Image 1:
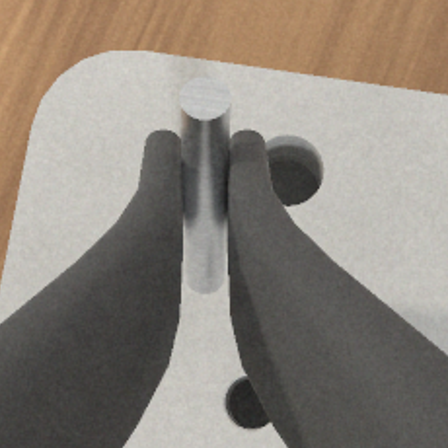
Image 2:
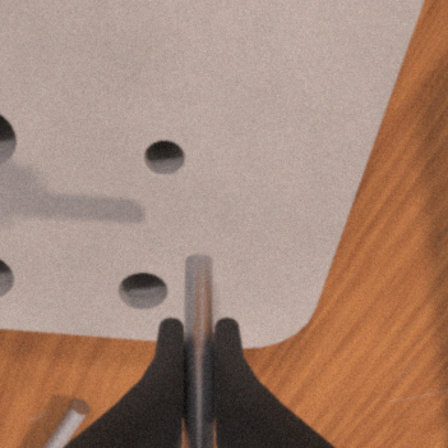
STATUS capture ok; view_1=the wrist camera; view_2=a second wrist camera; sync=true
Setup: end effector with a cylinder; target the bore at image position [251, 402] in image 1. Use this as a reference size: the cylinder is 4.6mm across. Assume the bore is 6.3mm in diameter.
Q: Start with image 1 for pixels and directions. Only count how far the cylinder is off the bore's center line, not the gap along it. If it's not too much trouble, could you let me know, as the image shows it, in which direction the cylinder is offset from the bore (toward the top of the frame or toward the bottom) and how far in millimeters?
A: Toward the top of the frame, 14 mm

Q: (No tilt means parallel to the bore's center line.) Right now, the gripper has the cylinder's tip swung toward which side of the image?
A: Left

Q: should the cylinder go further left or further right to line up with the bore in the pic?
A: further right

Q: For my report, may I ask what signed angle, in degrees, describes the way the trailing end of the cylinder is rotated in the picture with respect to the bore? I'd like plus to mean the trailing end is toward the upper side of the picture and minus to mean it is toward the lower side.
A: +18.7°
